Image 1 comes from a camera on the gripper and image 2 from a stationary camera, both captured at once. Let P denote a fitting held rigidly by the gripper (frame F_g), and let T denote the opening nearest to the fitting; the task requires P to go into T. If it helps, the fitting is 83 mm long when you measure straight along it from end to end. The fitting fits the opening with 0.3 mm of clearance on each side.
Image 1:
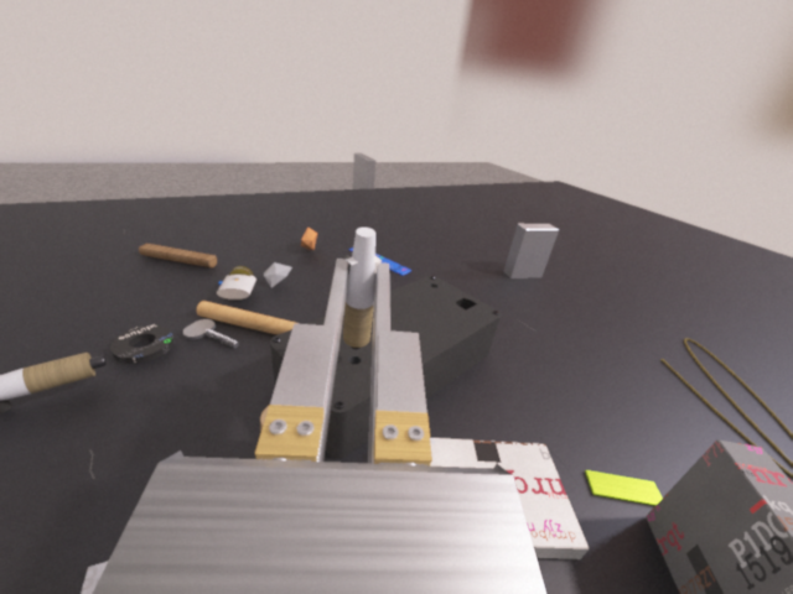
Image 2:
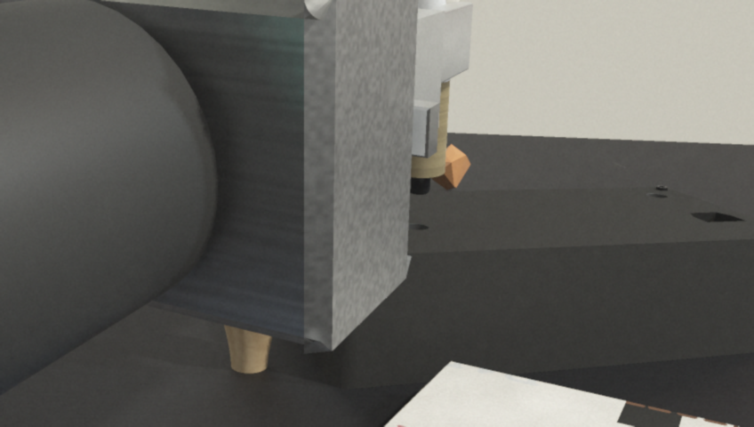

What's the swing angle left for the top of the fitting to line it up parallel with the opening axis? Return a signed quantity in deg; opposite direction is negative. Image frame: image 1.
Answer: 1

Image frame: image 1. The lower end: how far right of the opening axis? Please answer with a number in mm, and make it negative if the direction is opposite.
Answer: 0.0

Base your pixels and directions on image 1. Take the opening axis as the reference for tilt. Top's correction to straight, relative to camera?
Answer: 6° away from the camera.

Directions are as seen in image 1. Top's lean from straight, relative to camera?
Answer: 6° toward the camera.
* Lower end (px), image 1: [355, 345]
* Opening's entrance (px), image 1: [355, 360]
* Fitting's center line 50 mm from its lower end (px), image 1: [361, 284]
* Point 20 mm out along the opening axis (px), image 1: [356, 336]
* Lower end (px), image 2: [418, 191]
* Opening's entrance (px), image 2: [416, 226]
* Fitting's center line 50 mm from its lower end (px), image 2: [425, 44]
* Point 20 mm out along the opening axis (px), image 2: [420, 169]
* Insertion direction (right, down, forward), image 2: [-0.05, 0.97, 0.24]
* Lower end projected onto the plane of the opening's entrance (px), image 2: [416, 226]
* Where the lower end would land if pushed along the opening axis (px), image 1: [355, 360]
